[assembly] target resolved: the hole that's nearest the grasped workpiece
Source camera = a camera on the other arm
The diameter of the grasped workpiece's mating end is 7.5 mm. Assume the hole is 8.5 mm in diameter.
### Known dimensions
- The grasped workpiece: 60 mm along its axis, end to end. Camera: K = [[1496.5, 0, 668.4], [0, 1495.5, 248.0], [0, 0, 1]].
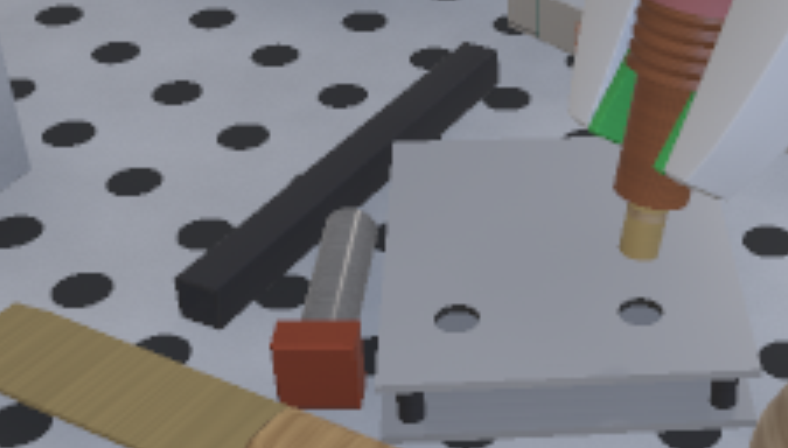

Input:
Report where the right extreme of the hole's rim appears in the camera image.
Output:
[663, 312]
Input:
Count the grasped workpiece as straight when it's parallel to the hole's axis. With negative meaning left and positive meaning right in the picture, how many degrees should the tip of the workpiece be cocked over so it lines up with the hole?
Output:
10°
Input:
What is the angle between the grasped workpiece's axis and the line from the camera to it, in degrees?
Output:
66 degrees
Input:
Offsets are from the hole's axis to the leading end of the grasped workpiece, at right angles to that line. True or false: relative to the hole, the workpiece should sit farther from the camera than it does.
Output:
False
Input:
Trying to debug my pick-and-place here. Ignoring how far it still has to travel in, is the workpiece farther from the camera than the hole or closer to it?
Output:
Farther
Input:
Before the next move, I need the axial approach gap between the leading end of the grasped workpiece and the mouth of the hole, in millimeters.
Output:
12.4 mm
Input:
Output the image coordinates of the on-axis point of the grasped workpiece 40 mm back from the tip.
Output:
[683, 47]
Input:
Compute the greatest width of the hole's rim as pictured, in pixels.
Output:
45 px
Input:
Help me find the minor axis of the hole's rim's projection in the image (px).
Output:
28 px
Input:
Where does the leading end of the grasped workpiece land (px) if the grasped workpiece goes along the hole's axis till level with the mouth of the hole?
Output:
[636, 305]
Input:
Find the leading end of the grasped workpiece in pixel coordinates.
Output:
[638, 252]
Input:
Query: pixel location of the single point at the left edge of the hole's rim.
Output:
[617, 311]
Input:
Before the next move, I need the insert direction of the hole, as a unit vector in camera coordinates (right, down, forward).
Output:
[-0.04, 0.82, 0.58]
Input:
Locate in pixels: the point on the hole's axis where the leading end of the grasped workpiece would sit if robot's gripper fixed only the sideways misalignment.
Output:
[642, 258]
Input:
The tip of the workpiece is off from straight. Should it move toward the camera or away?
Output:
away
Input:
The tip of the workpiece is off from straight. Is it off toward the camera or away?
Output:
toward
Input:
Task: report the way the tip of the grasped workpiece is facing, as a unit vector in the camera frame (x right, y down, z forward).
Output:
[-0.21, 0.89, 0.41]
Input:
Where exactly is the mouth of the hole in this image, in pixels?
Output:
[640, 311]
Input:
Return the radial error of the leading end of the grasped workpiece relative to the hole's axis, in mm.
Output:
2.0 mm
